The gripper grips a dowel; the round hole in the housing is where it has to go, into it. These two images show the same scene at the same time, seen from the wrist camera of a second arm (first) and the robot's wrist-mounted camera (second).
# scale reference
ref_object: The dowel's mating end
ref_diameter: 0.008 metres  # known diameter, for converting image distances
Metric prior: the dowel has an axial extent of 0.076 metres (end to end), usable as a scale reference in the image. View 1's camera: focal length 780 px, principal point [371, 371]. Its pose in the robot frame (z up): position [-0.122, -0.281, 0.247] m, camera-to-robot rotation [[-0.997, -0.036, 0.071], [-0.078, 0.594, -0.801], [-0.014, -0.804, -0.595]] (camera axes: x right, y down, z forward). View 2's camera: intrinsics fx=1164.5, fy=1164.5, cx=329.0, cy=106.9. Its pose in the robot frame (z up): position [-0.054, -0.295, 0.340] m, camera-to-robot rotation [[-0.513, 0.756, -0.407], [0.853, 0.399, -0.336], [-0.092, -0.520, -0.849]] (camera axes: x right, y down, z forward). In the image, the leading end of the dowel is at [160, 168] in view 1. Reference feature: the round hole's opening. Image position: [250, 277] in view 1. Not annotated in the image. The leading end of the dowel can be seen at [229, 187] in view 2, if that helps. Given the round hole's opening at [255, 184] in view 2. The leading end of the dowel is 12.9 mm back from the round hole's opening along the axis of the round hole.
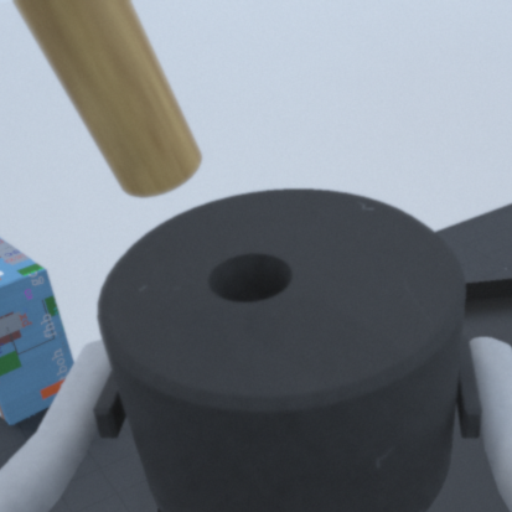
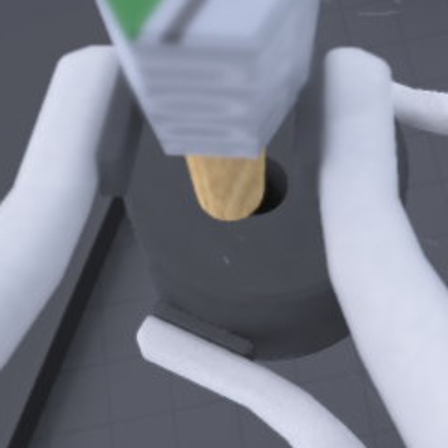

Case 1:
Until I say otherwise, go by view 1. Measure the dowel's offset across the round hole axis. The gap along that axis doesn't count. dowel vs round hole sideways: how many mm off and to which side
6.7 mm, left
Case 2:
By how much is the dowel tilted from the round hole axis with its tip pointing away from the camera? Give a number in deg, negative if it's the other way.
7
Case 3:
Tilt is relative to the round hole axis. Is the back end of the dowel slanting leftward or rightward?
It slants leftward.
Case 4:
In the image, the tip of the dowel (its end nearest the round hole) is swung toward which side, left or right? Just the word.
right
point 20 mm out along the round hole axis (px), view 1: [223, 87]
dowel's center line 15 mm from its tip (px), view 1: [79, 11]
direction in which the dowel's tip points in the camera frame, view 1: [0.21, 0.60, 0.77]
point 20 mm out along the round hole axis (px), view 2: [245, 111]
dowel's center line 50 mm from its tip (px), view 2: [215, 67]
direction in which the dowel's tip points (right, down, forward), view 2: [-0.06, 0.25, 0.97]
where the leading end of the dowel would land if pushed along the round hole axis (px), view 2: [237, 230]
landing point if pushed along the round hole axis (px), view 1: [185, 283]
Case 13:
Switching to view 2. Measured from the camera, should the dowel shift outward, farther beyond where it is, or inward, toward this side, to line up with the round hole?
Outward
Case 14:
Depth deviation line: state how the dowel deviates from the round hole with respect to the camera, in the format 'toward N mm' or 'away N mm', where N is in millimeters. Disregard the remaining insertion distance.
toward 5.9 mm
